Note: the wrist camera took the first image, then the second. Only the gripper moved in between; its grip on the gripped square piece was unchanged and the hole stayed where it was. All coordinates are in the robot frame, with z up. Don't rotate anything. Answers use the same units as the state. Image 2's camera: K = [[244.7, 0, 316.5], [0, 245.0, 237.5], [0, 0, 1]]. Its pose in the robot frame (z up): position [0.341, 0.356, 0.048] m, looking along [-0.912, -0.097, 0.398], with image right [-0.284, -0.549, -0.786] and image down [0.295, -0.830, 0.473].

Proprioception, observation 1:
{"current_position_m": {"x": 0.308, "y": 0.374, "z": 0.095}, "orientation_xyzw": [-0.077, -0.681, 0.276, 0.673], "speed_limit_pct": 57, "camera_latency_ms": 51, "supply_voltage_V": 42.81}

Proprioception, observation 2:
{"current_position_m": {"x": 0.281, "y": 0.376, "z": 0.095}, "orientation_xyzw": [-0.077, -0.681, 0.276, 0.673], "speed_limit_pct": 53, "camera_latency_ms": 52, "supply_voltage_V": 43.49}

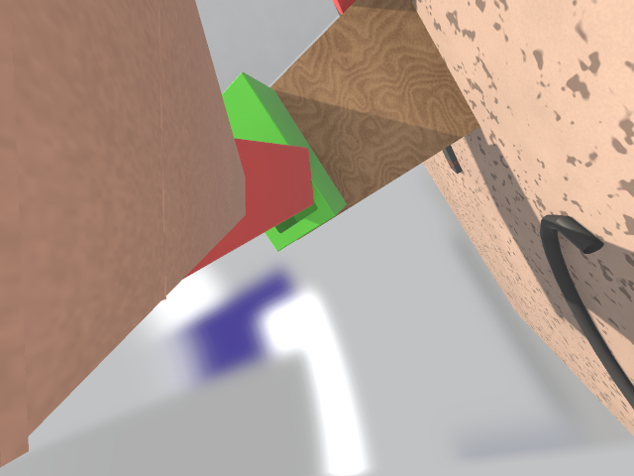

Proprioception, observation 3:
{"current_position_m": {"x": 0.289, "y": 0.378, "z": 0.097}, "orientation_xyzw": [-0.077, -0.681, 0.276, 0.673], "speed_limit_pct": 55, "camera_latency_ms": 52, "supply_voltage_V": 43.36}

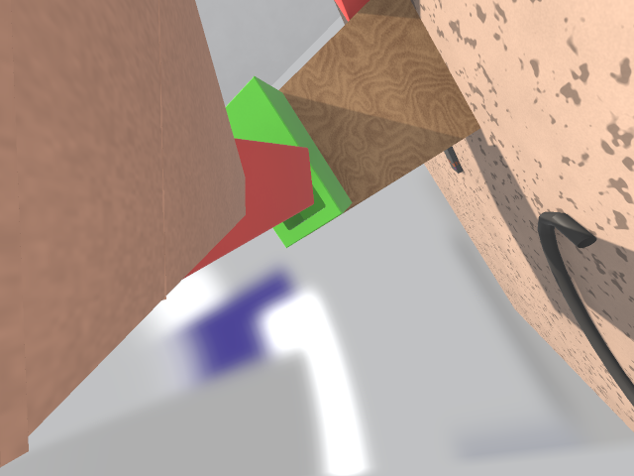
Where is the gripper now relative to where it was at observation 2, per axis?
{"x": 0.008, "y": 0.002, "z": 0.002}
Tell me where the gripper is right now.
{"x": 0.289, "y": 0.378, "z": 0.097}
